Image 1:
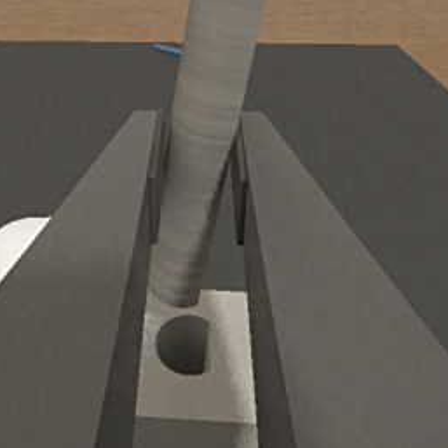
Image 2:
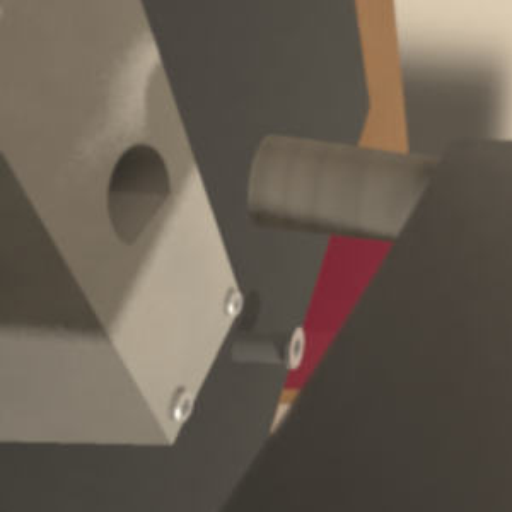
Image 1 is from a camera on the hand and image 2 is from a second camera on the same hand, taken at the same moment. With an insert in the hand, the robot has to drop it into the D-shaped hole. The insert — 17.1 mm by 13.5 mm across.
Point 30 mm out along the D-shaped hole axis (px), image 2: x=311, y=205
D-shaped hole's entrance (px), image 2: x=141, y=195
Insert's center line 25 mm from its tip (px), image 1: x=193, y=205
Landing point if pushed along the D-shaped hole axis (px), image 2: x=137, y=173
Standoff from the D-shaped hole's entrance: 22.2 mm
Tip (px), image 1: x=179, y=280
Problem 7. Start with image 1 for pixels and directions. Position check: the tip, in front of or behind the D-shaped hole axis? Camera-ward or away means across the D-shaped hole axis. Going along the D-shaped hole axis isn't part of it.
Behind
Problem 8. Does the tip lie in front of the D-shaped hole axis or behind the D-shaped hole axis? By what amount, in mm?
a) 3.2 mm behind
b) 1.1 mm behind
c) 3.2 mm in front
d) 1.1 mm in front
b
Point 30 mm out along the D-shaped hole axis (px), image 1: x=196, y=263
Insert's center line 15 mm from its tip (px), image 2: x=351, y=192
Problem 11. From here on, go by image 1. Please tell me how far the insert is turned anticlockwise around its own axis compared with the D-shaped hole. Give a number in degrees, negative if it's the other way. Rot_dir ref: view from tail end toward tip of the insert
0
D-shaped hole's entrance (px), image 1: x=189, y=343
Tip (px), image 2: x=266, y=181
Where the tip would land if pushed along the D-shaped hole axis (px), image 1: x=175, y=338
